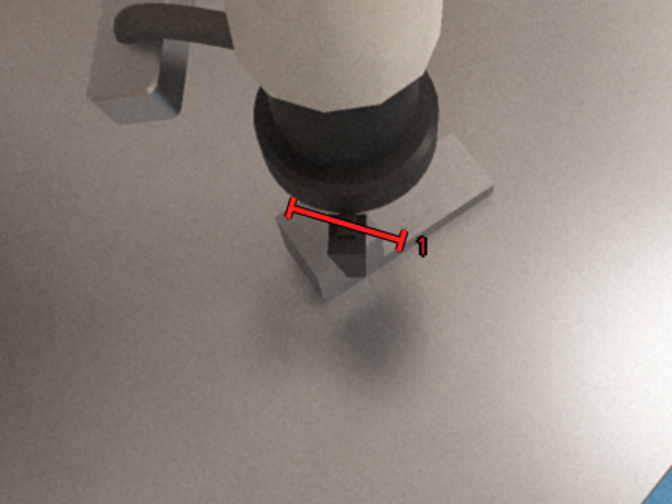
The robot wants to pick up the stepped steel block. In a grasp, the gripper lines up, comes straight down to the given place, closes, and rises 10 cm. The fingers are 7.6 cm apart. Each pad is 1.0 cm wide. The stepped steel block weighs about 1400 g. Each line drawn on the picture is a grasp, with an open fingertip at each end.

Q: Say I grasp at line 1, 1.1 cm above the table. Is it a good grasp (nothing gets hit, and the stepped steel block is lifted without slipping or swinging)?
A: No
